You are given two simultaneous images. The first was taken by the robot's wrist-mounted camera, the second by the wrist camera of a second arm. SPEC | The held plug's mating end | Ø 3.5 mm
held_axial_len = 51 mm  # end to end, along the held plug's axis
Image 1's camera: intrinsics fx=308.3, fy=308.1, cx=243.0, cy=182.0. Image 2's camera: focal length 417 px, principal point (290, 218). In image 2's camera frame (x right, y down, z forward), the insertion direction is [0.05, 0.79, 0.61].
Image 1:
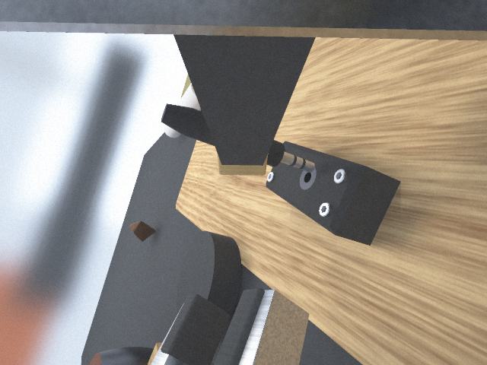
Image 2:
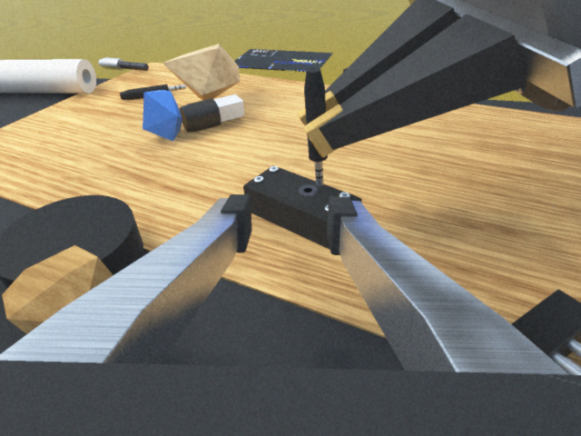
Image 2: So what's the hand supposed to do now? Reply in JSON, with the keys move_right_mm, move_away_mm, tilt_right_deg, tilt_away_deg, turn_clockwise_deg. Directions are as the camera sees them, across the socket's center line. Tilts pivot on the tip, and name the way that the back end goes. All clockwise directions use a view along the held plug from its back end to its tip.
{"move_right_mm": -5.3, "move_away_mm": -0.7, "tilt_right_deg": 2, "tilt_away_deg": 0, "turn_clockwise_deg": 0}

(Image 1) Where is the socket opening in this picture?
(307, 177)

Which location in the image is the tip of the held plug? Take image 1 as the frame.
(312, 168)

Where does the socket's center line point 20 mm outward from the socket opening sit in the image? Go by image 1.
(259, 159)

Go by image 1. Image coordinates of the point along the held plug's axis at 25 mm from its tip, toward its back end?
(247, 143)

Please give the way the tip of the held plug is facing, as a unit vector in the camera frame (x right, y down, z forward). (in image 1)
[0.88, 0.28, 0.37]

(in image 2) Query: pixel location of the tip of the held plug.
(319, 184)

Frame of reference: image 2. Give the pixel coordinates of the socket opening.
(308, 190)

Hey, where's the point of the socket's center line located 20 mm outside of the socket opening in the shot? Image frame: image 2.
(306, 150)

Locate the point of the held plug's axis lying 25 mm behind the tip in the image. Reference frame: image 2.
(316, 133)

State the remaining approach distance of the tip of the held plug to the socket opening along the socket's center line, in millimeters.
2.4 mm

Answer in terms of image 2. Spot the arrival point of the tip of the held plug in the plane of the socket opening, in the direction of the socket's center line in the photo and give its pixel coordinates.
(319, 189)

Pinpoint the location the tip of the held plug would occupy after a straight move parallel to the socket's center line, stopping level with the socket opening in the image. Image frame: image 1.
(318, 170)
